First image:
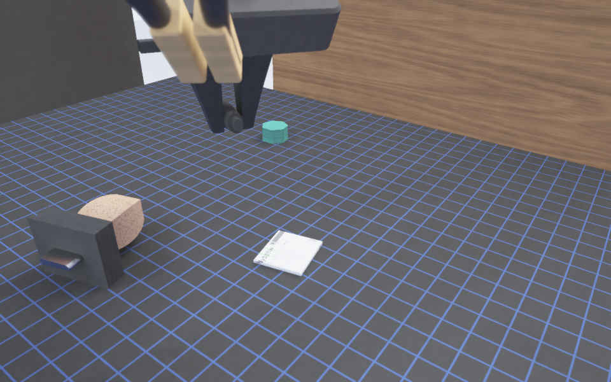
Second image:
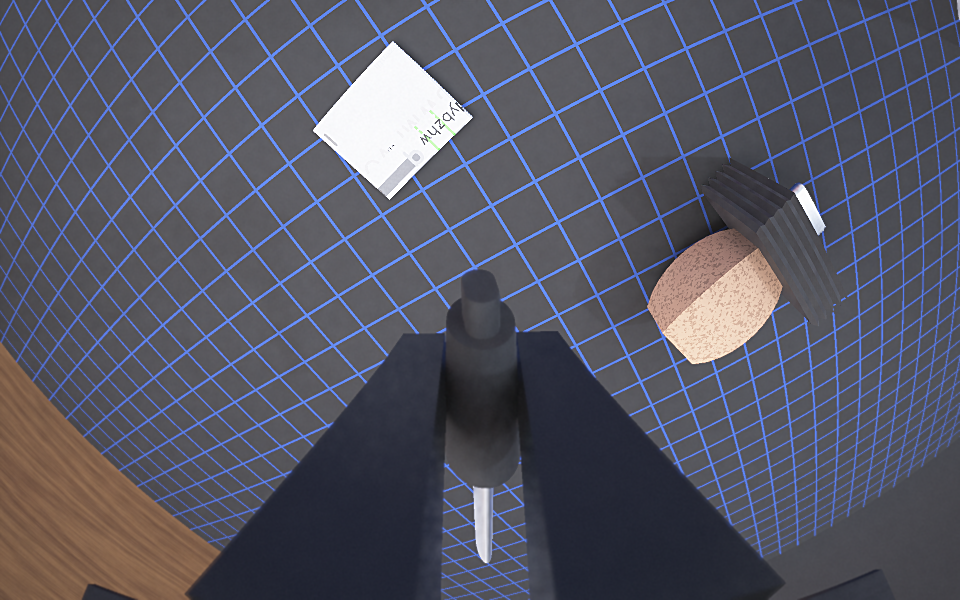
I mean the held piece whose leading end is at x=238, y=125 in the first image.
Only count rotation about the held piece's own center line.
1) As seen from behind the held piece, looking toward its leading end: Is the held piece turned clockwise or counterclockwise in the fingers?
Clockwise
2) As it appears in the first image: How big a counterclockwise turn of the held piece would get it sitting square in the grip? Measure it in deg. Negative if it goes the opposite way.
-8
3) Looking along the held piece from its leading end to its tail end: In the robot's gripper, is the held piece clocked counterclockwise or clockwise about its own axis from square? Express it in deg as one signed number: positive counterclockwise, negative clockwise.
8
